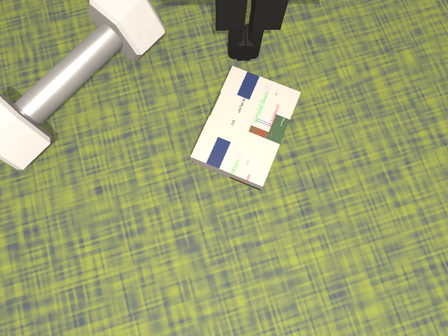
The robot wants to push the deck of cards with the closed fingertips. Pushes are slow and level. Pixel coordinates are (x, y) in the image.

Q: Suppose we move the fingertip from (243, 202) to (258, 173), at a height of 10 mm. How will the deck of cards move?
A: It slides, and turns counterclockwise by about 15° (seen from above).
